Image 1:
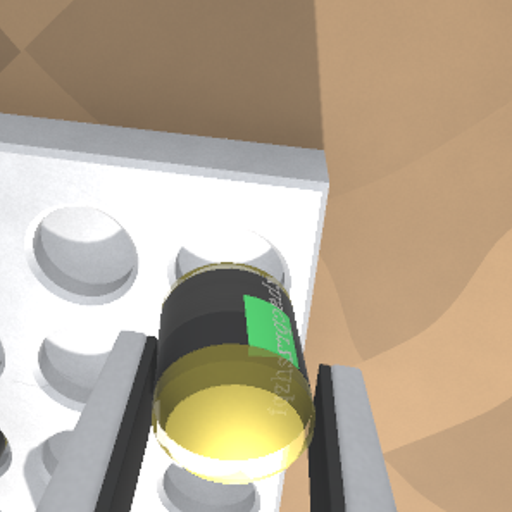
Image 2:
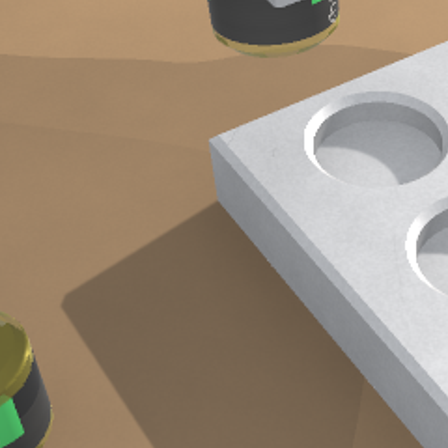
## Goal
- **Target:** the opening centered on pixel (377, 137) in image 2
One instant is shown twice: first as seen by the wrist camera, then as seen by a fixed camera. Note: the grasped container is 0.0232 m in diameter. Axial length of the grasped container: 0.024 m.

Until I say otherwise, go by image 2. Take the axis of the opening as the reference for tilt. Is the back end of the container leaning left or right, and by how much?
Left, 2°
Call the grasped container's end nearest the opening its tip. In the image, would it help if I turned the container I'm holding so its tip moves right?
No
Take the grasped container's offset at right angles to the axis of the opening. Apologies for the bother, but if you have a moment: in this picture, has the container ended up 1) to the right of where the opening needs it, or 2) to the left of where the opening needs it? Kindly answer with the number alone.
2
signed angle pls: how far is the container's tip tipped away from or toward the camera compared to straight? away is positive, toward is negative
-8°
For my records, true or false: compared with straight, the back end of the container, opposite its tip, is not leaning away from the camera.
False
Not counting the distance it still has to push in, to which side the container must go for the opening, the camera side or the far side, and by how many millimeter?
To the far side, 9.0 mm.
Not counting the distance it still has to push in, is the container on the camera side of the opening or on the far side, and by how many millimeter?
On the camera side, 9.0 mm.
